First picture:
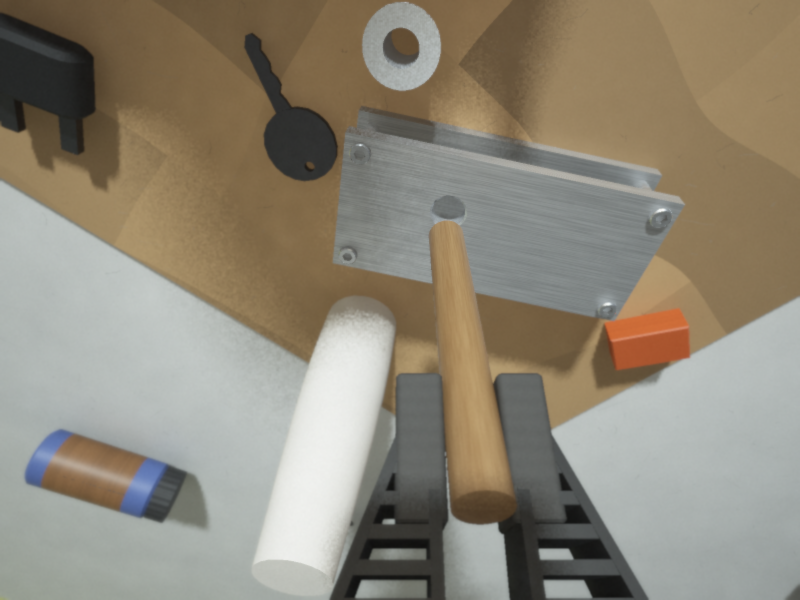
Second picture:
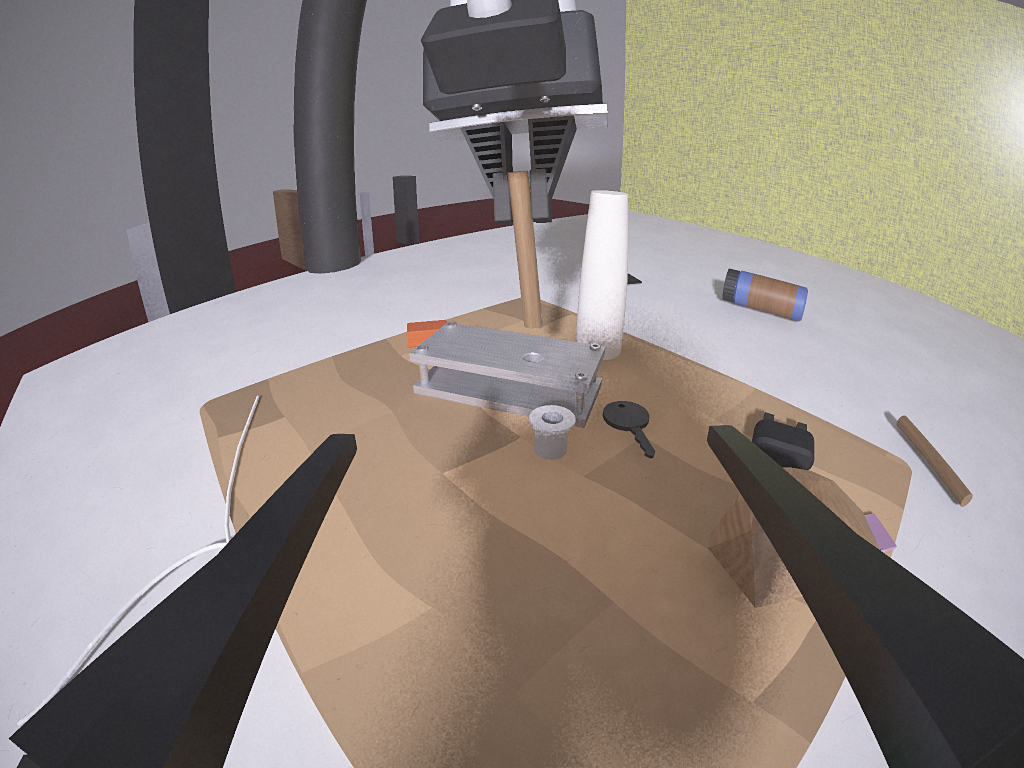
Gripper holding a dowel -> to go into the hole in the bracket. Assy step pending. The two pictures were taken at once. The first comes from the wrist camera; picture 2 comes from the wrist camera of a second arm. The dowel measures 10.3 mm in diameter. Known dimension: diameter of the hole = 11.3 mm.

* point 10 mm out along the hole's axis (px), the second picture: (533, 341)
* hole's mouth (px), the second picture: (533, 357)
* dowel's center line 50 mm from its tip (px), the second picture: (524, 236)
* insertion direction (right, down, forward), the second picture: [0.00, 0.87, 0.50]
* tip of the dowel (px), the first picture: (445, 236)
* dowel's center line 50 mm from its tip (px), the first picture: (462, 354)
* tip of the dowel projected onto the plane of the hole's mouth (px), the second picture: (532, 360)
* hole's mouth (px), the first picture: (448, 212)
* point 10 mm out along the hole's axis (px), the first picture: (447, 227)
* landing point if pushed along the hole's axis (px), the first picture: (448, 201)
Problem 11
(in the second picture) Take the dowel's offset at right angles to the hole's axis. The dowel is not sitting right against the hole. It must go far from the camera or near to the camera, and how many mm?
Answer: Far from the camera, by 4.0 mm.
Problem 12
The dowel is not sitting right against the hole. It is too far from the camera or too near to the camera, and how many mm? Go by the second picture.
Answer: Too near to the camera, by 4.0 mm.
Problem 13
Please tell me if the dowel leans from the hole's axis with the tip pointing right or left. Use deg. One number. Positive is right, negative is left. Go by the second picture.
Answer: +6
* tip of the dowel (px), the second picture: (533, 324)
